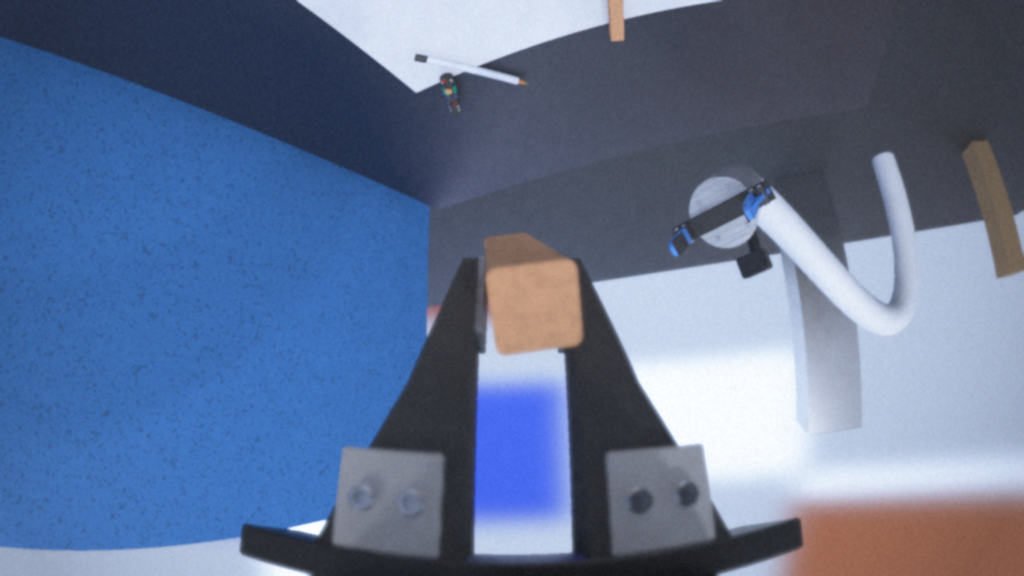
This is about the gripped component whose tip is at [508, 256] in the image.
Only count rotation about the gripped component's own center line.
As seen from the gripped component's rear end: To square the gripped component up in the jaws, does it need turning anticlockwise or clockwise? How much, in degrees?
Clockwise, 7°
